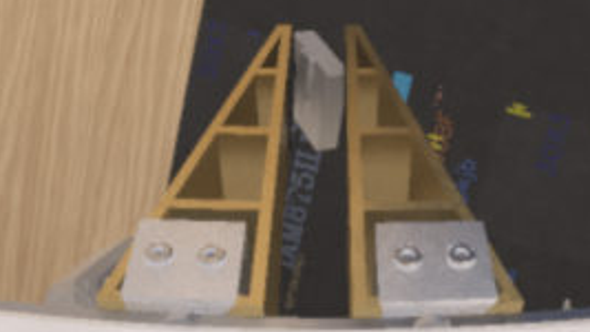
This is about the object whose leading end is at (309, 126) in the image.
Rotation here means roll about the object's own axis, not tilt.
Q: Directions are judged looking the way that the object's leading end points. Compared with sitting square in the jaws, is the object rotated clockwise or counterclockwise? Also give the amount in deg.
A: counterclockwise, 23.8°

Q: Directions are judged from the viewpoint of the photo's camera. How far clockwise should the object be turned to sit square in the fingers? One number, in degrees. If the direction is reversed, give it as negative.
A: 23.8
